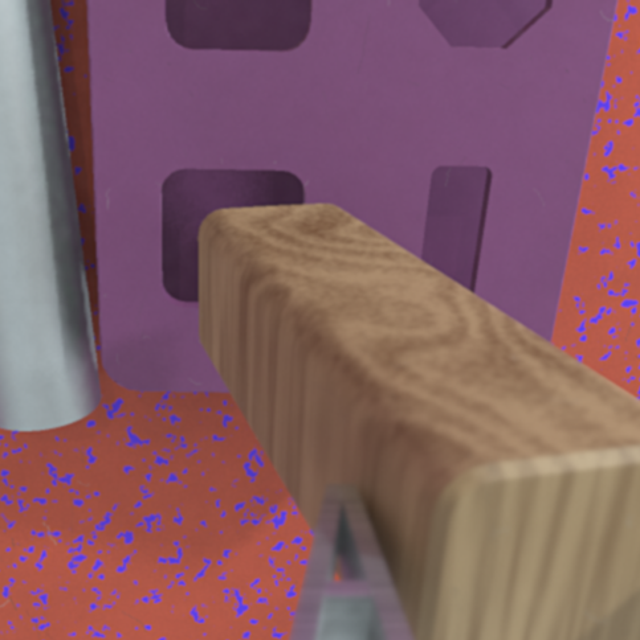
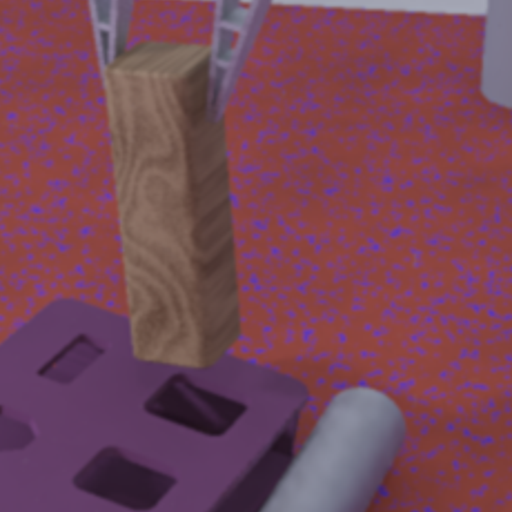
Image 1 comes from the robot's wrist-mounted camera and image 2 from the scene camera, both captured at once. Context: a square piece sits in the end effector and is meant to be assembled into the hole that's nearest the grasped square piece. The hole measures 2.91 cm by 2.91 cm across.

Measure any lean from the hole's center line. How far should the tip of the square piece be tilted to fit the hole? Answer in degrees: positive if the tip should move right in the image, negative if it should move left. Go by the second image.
-12°

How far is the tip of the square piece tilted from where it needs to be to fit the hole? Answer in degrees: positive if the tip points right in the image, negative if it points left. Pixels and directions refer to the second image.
+12°

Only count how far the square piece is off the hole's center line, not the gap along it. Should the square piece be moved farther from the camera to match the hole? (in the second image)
No

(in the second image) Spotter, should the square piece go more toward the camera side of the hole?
Yes

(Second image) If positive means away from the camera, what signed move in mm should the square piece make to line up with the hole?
-4.7 mm

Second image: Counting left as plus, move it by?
-5.7 mm

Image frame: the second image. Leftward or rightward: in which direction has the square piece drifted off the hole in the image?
Leftward

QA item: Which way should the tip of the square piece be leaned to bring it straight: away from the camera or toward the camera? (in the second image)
The tip should be leaned 4° away from the camera.

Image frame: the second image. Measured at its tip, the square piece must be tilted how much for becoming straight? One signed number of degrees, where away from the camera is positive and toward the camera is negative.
+4°
